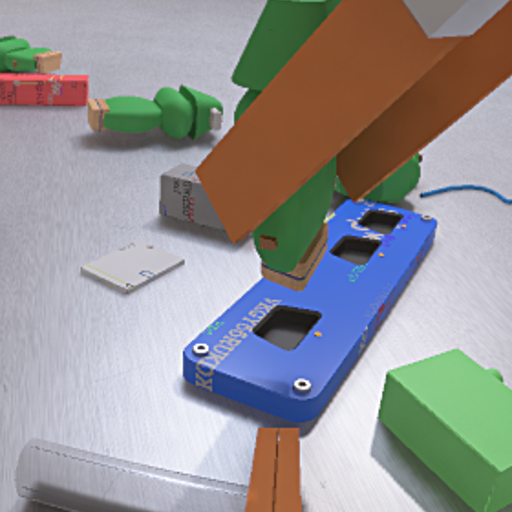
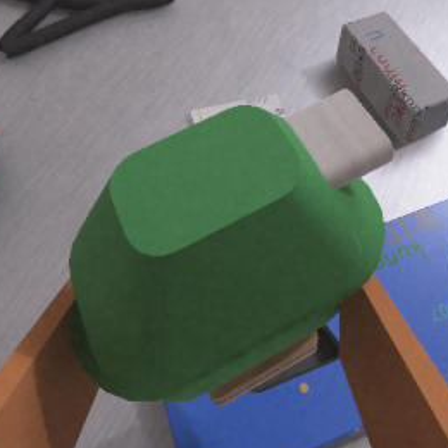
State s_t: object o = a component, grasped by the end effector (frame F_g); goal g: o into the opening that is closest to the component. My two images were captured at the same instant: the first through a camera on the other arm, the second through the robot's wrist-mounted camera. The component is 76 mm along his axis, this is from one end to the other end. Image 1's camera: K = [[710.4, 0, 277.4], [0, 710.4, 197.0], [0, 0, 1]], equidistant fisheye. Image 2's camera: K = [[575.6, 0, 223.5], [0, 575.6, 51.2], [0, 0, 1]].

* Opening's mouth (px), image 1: (286, 324)
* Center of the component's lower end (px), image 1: (293, 266)
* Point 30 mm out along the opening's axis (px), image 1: (295, 238)
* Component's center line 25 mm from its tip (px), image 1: (297, 186)
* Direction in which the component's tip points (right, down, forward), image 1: [-0.03, 0.89, 0.46]
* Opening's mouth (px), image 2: (286, 343)
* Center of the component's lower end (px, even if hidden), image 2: (254, 347)
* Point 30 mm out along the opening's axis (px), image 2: (295, 304)
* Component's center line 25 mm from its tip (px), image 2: (244, 312)
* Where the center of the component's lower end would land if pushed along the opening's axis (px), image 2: (251, 378)
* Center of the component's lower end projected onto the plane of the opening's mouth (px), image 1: (283, 346)
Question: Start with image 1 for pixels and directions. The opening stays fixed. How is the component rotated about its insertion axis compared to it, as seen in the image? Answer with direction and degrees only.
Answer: counterclockwise 6 degrees
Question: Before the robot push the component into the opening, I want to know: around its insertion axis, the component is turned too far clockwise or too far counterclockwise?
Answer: Too far counterclockwise
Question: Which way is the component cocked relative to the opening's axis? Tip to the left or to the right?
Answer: Right
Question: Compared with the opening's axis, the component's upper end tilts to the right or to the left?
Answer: Left
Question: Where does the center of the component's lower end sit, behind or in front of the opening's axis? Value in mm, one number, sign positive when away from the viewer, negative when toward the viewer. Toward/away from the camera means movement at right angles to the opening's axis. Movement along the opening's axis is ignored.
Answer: -12.2
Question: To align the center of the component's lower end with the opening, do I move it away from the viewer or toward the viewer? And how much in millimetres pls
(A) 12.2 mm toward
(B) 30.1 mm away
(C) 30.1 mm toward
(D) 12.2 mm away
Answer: D
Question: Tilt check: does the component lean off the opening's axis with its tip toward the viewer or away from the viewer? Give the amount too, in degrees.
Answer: 5° away
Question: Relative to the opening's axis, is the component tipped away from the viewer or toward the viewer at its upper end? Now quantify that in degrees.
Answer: 5° toward
